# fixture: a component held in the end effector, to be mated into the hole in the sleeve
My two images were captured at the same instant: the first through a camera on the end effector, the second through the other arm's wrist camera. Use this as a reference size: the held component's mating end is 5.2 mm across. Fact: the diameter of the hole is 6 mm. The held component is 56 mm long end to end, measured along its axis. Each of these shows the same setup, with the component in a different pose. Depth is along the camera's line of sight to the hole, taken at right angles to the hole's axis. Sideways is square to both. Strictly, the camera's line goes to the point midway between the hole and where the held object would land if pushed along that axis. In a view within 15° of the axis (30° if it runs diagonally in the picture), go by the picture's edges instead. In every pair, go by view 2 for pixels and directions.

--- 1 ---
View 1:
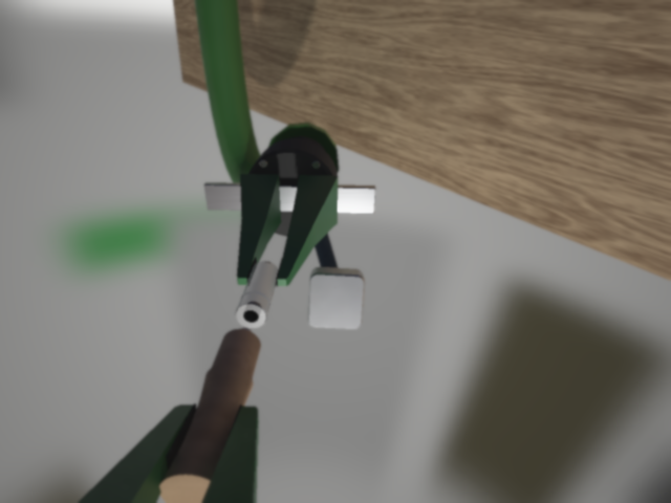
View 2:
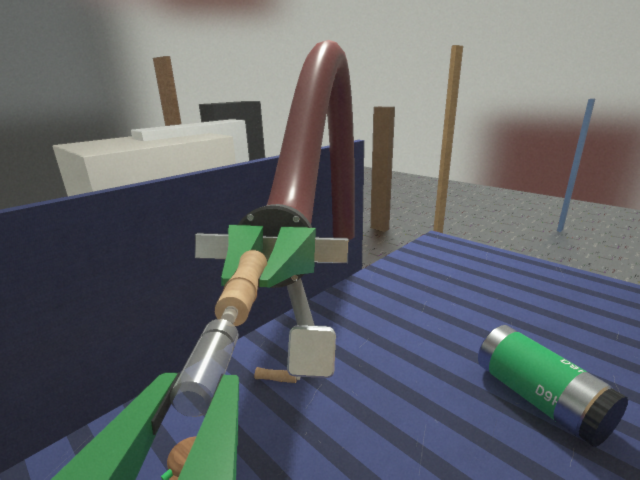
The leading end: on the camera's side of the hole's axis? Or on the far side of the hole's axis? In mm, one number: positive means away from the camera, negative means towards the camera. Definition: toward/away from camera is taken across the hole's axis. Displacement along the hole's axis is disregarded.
0

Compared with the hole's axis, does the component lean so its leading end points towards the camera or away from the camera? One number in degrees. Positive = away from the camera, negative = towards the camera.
0

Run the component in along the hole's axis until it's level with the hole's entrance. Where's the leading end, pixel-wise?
[221, 333]

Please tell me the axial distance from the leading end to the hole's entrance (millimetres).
10 mm

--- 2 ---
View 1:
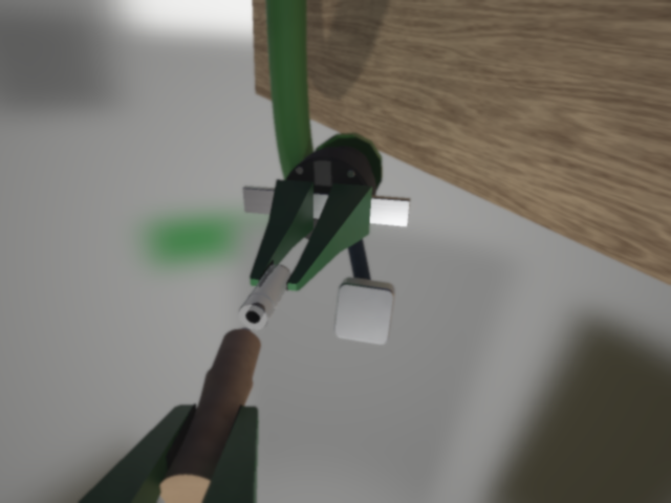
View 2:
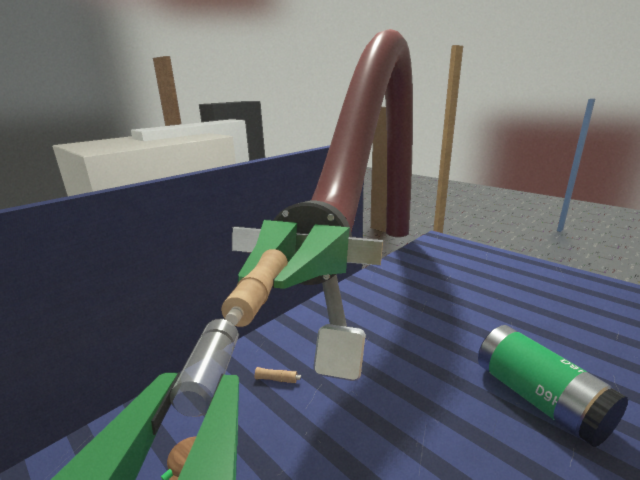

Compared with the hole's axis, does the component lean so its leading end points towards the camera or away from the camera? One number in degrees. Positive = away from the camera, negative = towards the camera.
5

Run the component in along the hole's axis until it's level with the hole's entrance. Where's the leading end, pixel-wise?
[225, 334]

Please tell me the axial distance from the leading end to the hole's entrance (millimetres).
10 mm

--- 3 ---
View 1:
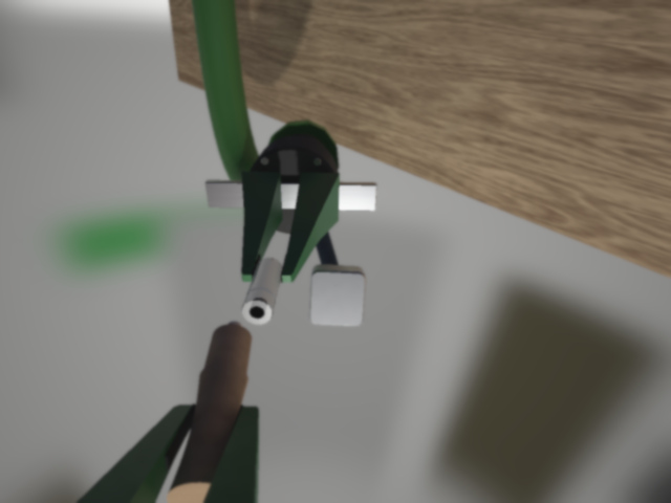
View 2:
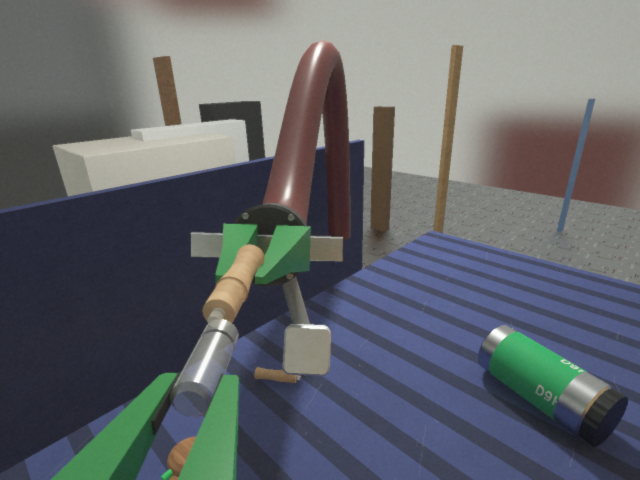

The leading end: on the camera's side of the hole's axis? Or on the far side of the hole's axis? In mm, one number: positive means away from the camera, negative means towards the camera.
4

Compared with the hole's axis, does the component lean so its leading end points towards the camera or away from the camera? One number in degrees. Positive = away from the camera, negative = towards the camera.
7

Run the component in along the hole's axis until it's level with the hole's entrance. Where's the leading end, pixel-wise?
[205, 337]

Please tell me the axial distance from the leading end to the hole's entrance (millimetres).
11 mm

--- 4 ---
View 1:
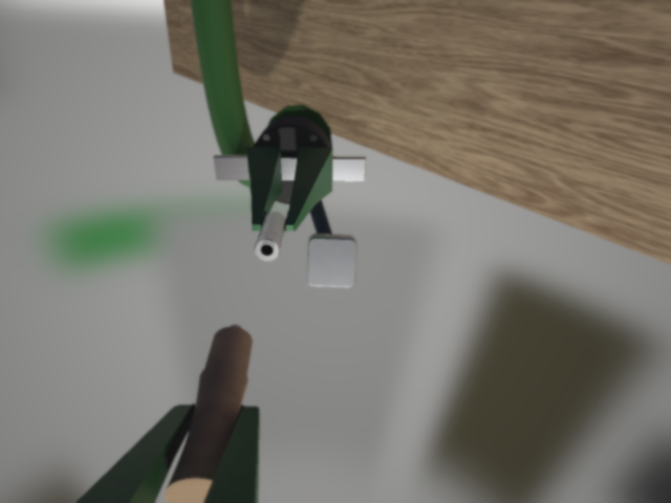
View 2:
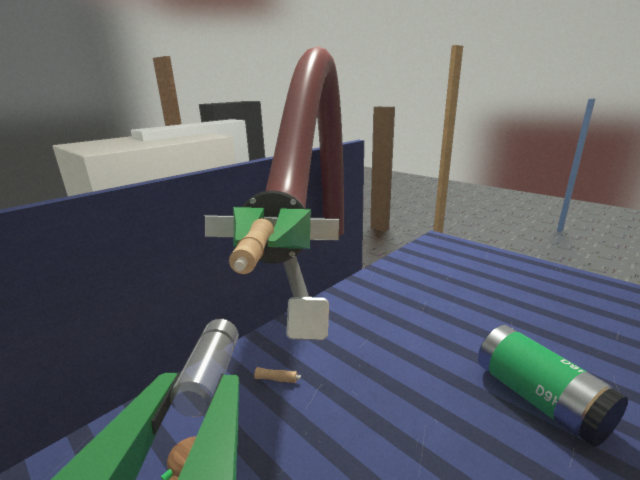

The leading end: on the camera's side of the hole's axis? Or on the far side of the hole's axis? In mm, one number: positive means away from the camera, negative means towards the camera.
-2

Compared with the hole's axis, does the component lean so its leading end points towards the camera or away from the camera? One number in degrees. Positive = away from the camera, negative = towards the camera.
3

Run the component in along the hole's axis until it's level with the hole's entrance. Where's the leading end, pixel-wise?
[209, 322]

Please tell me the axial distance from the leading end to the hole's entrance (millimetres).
51 mm
